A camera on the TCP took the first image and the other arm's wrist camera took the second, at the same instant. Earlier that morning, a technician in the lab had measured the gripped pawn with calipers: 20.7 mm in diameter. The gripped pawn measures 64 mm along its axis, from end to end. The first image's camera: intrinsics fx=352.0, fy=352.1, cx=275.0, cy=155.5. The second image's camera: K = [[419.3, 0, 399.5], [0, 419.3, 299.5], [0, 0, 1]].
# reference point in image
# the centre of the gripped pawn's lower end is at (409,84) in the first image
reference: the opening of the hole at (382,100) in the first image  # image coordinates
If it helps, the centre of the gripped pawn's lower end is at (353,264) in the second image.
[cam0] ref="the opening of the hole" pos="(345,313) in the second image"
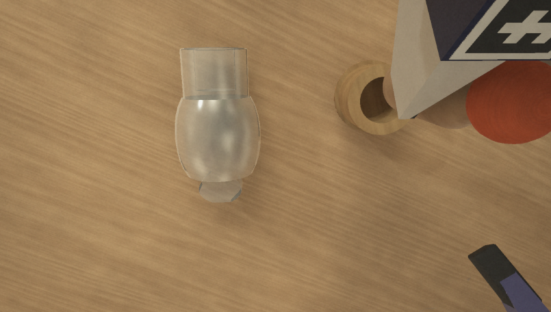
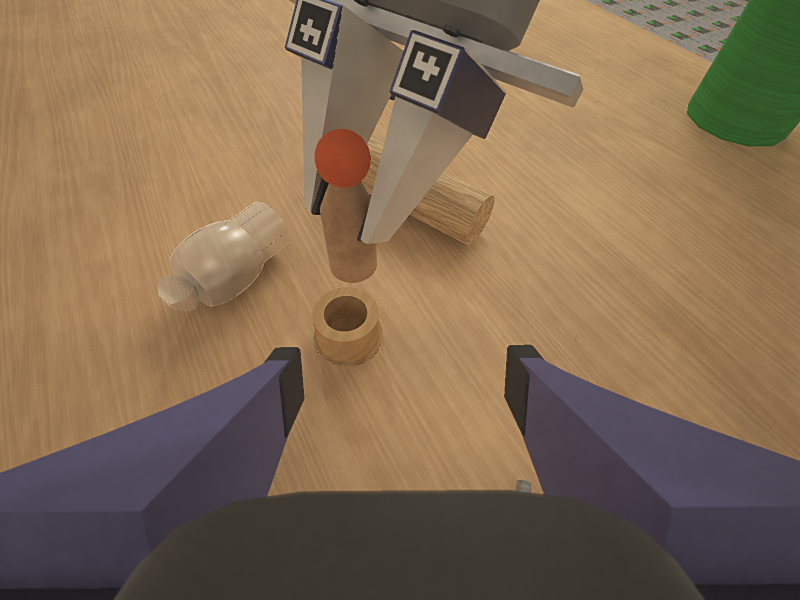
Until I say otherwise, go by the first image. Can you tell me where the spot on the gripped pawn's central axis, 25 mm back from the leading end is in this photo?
(444,90)
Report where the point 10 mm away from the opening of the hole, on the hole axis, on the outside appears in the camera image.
(390,102)
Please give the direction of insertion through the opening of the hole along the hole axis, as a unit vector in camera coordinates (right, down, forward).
[-0.04, -0.25, 0.97]
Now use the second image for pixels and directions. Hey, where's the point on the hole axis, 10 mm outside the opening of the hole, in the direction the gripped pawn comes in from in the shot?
(344,300)
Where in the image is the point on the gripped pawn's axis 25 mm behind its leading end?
(349,223)
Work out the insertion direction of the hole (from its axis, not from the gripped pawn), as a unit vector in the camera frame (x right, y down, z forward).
[-0.03, 0.59, 0.81]
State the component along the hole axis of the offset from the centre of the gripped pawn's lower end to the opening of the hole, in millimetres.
28
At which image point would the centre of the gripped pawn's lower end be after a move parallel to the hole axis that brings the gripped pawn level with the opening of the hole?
(356,301)
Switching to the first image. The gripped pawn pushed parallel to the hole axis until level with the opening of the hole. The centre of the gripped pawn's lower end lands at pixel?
(384,81)
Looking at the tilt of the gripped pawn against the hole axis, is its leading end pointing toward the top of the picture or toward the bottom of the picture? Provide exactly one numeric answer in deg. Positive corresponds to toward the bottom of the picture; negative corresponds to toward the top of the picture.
-0.9
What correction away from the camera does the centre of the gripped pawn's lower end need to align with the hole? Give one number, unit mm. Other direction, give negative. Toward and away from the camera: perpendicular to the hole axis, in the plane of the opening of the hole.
+2
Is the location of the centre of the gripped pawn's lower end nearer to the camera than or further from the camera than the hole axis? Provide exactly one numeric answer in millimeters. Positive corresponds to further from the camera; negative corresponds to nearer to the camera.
-2
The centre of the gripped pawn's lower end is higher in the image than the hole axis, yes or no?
Yes
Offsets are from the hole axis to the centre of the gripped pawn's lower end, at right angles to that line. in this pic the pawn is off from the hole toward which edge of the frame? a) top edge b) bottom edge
a
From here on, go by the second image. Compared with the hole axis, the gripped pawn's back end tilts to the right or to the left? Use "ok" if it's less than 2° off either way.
ok
